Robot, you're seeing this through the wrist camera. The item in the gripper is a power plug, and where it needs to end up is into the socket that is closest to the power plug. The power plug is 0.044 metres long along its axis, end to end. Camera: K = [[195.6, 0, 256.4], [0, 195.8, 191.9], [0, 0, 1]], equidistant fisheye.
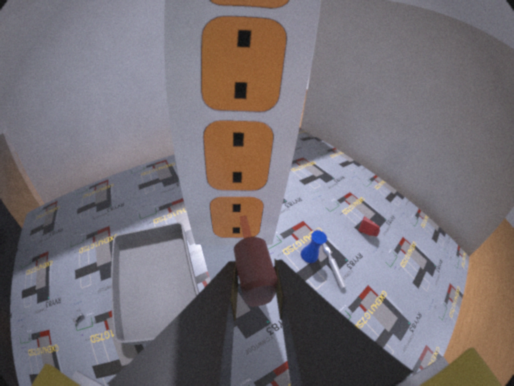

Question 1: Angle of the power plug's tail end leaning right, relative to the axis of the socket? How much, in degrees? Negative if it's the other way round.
8

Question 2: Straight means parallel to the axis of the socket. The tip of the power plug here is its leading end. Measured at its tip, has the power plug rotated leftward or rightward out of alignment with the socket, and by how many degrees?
Leftward, 8°

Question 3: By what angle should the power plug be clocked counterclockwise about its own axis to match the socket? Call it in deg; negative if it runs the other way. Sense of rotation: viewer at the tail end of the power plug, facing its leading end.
-5

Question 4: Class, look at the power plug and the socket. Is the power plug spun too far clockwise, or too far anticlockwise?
anticlockwise

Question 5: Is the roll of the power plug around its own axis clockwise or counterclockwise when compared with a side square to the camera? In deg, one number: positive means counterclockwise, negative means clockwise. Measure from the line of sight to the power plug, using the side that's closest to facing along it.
-5

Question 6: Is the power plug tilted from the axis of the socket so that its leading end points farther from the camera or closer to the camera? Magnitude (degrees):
0 deg

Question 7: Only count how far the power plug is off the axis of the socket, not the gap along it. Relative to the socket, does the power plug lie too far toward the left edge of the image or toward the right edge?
It lies too far toward the right edge.

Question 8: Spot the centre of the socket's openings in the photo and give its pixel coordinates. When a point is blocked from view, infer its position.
(236, 219)

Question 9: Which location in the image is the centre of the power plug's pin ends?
(244, 230)

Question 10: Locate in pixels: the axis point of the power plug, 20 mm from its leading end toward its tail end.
(251, 258)

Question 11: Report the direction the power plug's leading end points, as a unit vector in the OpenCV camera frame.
[-0.22, -0.65, 0.73]

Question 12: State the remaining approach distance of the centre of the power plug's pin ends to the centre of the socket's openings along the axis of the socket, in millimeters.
8 mm

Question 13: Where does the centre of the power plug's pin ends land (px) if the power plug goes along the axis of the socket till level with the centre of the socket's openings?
(243, 219)

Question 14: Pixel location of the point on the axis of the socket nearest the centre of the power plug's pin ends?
(236, 230)
